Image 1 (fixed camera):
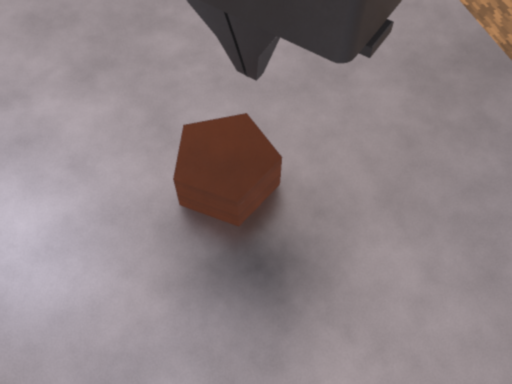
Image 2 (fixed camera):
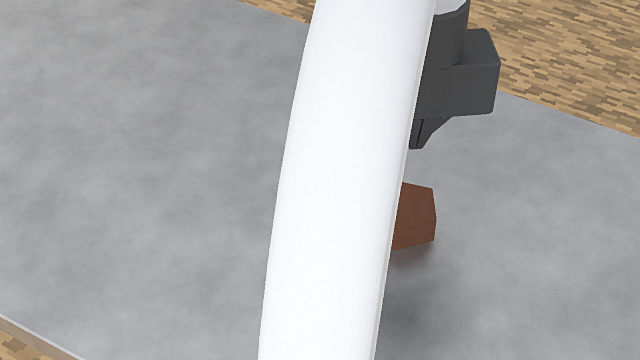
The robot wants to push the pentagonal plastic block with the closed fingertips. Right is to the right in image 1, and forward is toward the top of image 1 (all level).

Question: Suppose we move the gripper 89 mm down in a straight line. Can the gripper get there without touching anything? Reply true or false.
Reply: false
